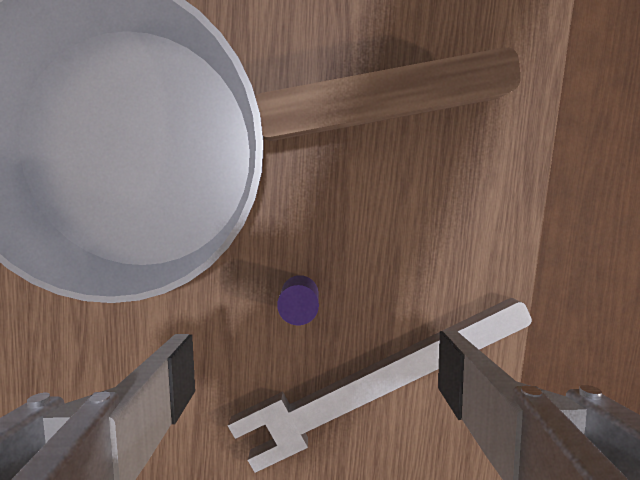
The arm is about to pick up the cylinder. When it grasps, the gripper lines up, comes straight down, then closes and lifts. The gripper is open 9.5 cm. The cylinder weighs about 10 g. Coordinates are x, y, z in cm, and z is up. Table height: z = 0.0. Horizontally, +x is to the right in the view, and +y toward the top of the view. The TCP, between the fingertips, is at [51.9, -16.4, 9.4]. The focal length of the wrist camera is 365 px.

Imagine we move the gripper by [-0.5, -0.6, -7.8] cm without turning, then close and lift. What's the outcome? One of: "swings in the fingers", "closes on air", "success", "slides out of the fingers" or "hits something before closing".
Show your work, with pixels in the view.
Open fingertips: [229, 312] and [386, 310]
Their height above the table: 1.6 cm
Way in: clear.
The fingers overlap it by 1.0 cm from their tips.
Width at the pads: 2.3 cm
Once gripped, the pads press on it head-on.
Weight: about 10 g
Center of mass: [299, 299], 0.4 cm horizontally from the middle of where it's gripped
The pads can hold that.
Answer: success

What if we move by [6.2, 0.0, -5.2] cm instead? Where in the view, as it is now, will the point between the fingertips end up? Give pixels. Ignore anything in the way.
[433, 315]

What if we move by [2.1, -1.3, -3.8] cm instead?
[358, 350]

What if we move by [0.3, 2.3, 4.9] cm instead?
[330, 364]

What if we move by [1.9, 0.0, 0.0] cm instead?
[364, 361]

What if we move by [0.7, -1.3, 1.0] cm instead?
[335, 408]

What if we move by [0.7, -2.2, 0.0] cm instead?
[334, 414]

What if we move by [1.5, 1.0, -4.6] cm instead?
[345, 302]
